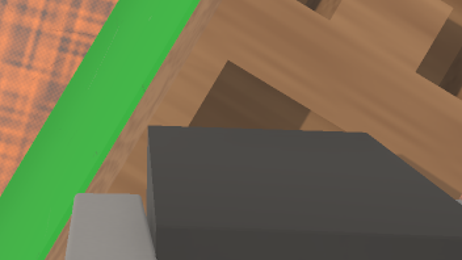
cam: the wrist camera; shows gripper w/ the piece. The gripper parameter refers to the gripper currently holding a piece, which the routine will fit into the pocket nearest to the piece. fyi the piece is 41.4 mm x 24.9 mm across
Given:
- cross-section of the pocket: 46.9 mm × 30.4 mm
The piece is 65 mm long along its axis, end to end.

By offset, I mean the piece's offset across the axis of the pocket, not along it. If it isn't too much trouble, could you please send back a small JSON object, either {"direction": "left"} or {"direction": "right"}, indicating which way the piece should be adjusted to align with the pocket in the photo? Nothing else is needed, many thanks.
{"direction": "right"}

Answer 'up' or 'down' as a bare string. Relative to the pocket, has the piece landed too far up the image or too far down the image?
up

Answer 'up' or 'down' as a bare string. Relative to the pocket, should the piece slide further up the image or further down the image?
down

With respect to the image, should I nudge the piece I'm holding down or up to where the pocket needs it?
down

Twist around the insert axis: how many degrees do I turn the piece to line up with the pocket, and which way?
30°, clockwise

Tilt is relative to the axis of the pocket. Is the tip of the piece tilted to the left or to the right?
The tip is tilted to the right.

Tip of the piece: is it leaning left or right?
Right.

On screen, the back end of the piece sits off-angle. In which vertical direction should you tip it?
Down
